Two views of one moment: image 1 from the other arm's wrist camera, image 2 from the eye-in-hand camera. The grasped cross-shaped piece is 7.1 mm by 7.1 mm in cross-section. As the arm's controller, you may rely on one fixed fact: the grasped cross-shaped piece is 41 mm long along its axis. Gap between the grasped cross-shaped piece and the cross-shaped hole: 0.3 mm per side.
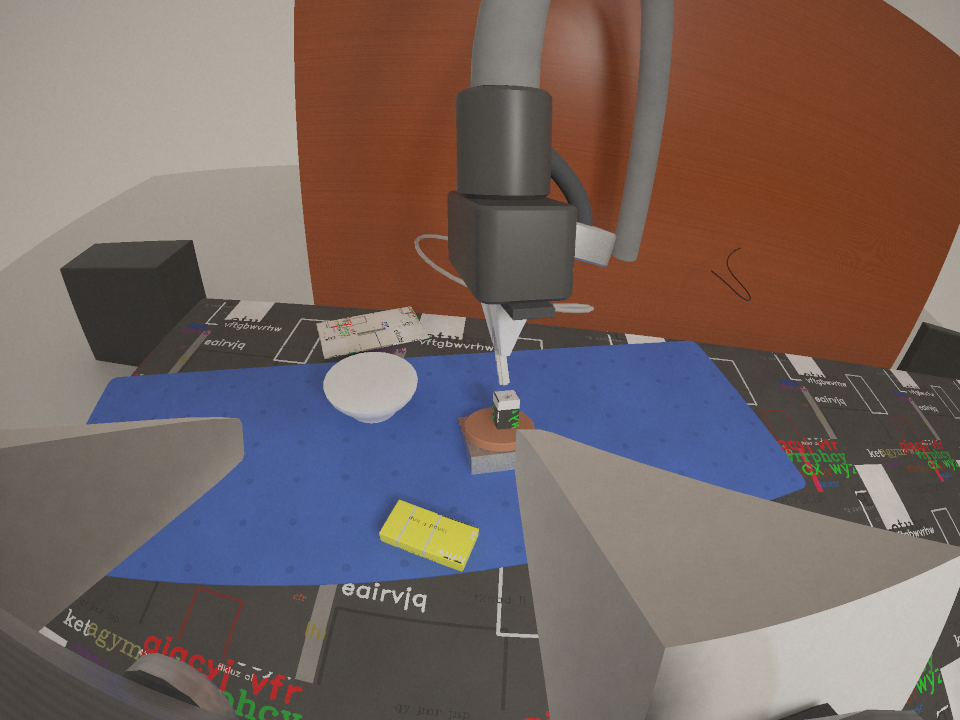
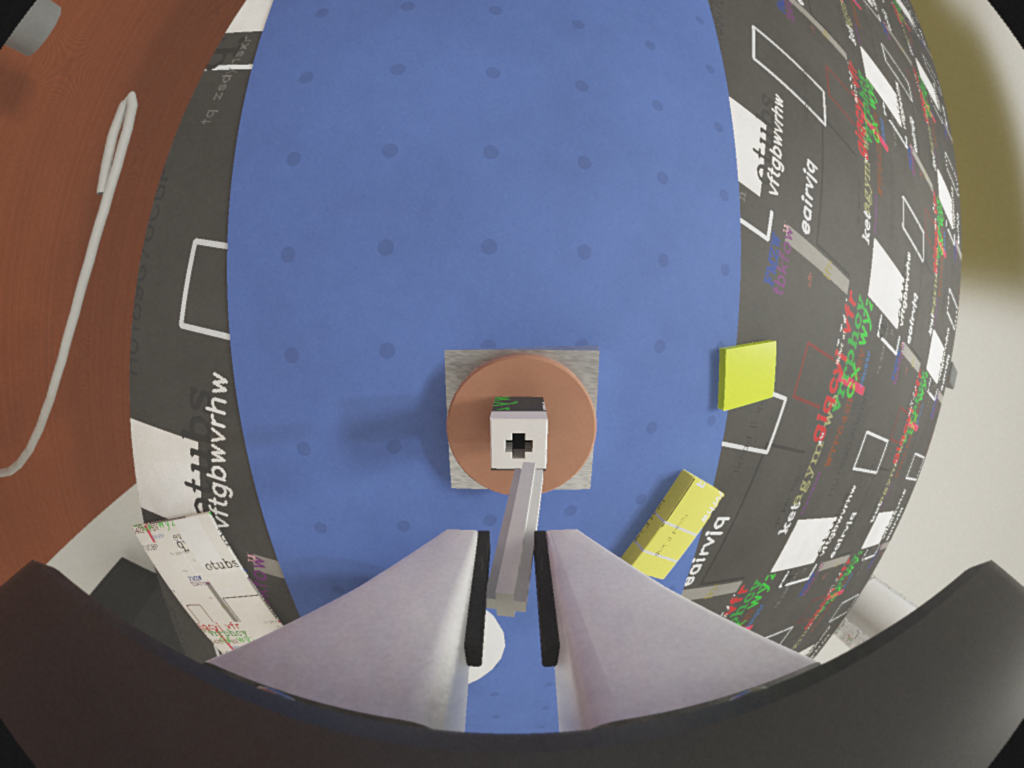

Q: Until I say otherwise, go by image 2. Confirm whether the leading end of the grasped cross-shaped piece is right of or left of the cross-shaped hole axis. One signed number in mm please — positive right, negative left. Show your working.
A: Tip at (529, 473), cross-shaped hole at (518, 446)
Gap along the axis ≈ 11.7 mm
Pushed straight in, it lands at (528, 455)
Its miss has a component of 9.5 px right
Scale that way ≈ 3.56 px/mm
Offset = 9.5 / 3.56 = 2.7 mm
Answer: +2.7
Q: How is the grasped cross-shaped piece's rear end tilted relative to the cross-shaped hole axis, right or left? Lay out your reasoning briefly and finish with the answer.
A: Tip at (529, 473)
30 mm back along its center line: (513, 561)
If it were straight, that would be at (531, 546)
The difference has a component of 18.7 px left
At about 5.35 px/mm, that's 18.7 / 5.35 = 3.5 mm
Its rear end leans asin(3.5 / 30) = 7° that way, so its tip points right
Answer: left
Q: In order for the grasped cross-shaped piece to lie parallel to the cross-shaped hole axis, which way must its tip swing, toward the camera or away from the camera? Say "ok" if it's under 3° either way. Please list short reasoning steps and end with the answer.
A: If it were straight, the grasped cross-shaped piece would be seen about 27° from end-on
It's seen about 35° from end-on
Its rear end leans 35 - 27 = 8° away from the camera, so its tip points toward the camera
Answer: away
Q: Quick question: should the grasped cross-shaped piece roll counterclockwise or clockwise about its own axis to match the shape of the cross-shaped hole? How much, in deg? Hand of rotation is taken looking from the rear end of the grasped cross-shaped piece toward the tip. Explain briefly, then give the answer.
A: Across its tip, its midline runs from (515, 472) to (543, 474)
Matched to the cross-shaped hole, that would run from (515, 472) to (543, 474)
So it's rolled about 0°
Answer: 0°
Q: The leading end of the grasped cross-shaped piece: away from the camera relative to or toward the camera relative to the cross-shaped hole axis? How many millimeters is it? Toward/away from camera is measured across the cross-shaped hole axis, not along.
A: away, 2.8 mm
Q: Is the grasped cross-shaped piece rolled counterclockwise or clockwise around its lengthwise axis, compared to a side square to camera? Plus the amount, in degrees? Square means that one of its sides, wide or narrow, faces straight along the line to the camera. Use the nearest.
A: counterclockwise, 7°
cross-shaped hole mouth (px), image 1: (506, 395)
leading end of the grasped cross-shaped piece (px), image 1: (504, 383)
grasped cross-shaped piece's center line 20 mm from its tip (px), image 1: (500, 356)
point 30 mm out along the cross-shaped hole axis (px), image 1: (508, 357)
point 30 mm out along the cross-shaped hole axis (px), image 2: (517, 501)
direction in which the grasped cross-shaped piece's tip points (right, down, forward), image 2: [0.14, -0.36, 0.92]
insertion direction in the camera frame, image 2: [0.02, -0.23, 0.97]
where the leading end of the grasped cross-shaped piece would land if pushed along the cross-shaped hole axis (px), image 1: (503, 397)
